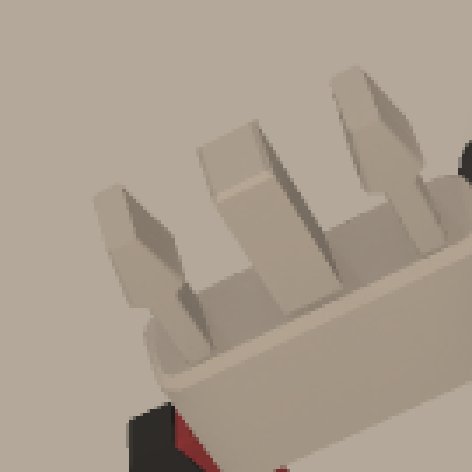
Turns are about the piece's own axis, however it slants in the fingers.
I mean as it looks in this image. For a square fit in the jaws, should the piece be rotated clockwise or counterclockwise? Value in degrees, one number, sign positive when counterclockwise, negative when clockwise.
-12
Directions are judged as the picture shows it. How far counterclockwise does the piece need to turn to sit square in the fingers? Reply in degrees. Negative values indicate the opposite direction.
-12
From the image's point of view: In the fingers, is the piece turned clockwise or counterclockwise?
counterclockwise
